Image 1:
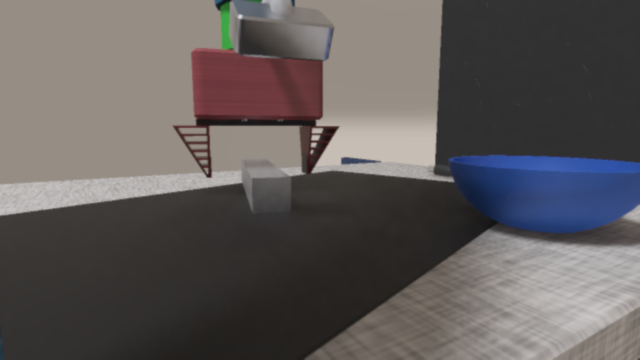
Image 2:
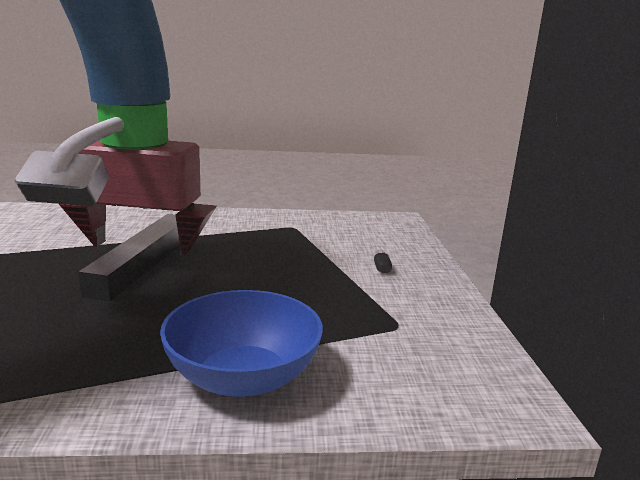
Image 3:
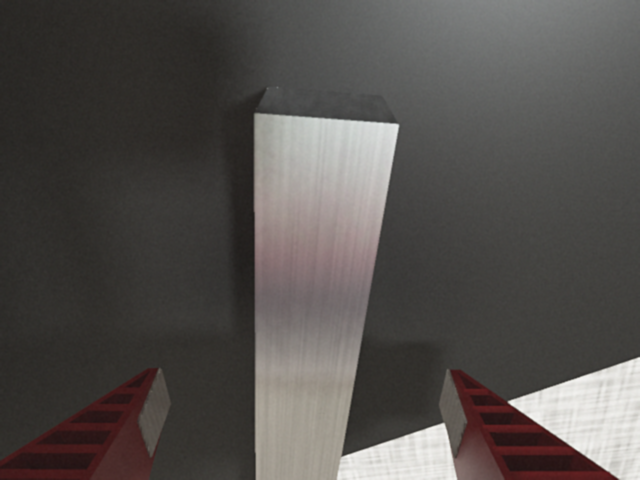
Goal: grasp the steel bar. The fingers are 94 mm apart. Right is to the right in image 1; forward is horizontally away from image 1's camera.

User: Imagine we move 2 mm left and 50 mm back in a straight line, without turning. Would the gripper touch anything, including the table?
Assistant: No
